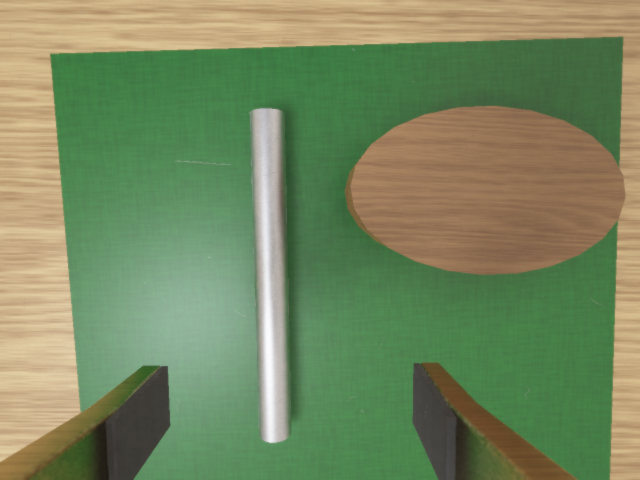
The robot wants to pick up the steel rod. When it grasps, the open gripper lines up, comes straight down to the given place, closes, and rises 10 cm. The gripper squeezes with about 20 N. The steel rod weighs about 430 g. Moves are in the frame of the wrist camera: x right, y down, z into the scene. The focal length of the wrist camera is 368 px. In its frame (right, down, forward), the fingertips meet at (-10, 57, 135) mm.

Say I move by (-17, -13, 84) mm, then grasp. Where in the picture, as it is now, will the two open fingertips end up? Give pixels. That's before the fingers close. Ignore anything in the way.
(198, 314) and (348, 312)

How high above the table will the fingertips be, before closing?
6 mm

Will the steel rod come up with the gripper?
Yes.

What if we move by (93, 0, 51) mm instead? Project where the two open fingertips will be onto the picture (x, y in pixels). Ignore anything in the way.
(396, 352) and (572, 351)

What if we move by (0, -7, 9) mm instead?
(178, 367) and (407, 365)
